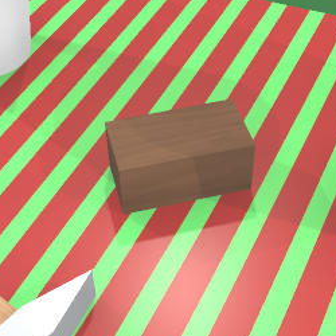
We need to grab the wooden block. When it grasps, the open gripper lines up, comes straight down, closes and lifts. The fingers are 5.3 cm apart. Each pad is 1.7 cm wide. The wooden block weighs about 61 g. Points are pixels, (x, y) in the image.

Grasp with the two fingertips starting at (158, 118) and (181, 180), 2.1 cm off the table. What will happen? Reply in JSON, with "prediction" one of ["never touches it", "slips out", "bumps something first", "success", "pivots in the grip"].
{"prediction": "success"}
